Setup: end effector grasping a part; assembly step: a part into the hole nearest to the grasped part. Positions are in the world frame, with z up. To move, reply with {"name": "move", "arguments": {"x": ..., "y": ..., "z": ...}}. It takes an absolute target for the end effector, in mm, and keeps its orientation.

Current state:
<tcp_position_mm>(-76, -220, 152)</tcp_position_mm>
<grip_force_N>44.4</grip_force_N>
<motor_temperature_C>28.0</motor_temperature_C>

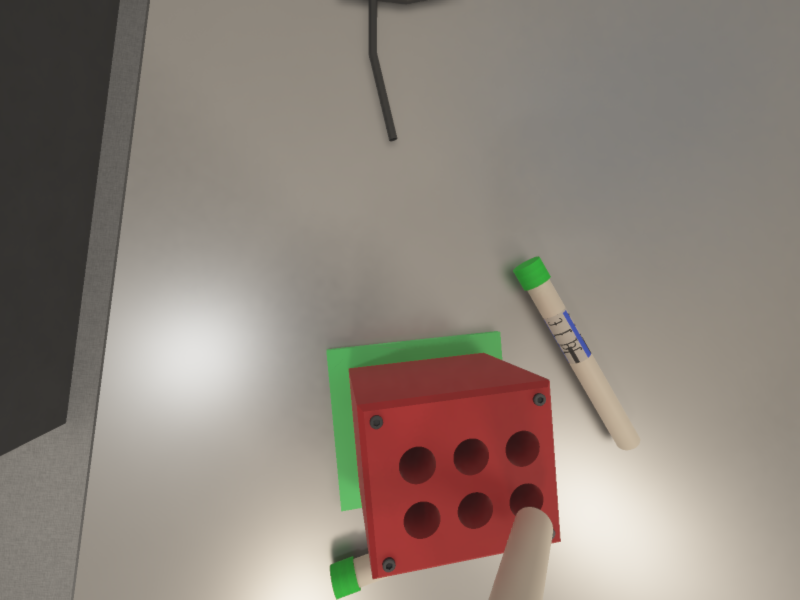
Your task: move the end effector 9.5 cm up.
{"name": "move", "arguments": {"x": -76, "y": -220, "z": 247}}
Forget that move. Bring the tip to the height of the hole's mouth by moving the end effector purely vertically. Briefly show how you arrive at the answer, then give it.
Now at (-76, -220, 152)
Move by (0, 0, -6)
x: -76 + 0 = -76
y: -220 + 0 = -220
z: 152 - 6 = 146
Answer: {"name": "move", "arguments": {"x": -76, "y": -220, "z": 146}}
